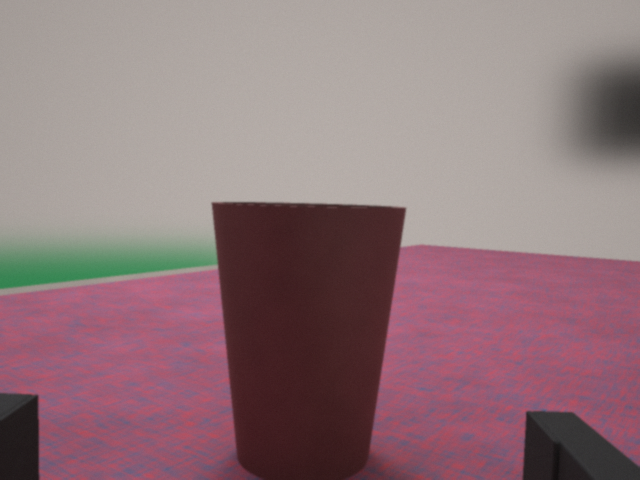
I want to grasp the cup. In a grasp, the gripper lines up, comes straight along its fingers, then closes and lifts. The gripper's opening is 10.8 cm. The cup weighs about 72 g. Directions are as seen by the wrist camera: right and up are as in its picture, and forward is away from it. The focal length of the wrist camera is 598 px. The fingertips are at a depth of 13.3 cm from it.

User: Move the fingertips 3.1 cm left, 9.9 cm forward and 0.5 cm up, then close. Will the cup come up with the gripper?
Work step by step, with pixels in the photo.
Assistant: Open fingertips: [80, 344] and [356, 353]
Their height above the table: 4.6 cm
Way in: a finger hits the cup at [360, 332].
Answer: No.

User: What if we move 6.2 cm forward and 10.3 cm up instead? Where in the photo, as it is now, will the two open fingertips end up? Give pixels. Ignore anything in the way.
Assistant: [128, 68] and [457, 75]

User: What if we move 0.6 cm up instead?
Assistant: [38, 421] and [523, 437]
